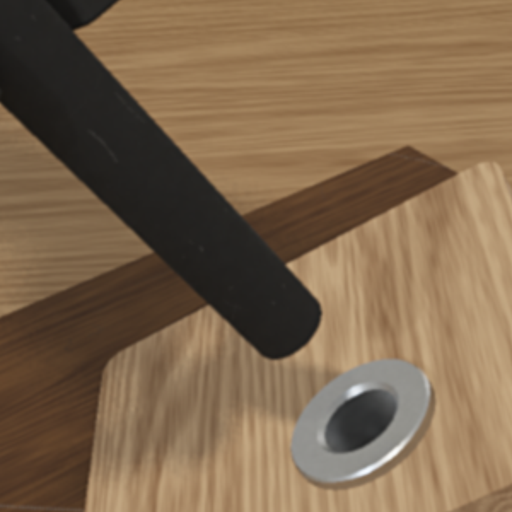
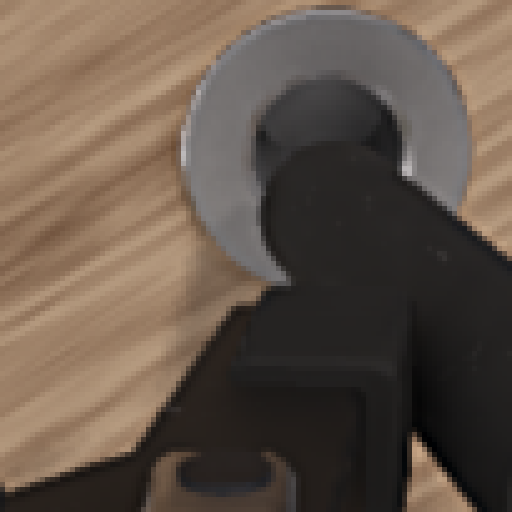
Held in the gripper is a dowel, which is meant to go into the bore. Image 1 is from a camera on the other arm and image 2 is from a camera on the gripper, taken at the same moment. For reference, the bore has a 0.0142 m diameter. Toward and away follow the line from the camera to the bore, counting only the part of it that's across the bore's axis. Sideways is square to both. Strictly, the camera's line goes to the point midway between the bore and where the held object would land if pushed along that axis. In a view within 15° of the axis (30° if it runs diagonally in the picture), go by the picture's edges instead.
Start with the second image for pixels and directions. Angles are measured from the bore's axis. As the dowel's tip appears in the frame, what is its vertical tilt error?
Tip tilted down

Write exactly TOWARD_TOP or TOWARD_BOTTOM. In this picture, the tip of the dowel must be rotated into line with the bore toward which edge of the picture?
TOWARD_TOP

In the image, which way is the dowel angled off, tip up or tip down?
Tip down

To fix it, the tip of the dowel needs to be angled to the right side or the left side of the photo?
It needs to be angled to the right side.

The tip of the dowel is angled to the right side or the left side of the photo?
It is angled to the left side.

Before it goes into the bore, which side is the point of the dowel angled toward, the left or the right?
It's angled toward the left.
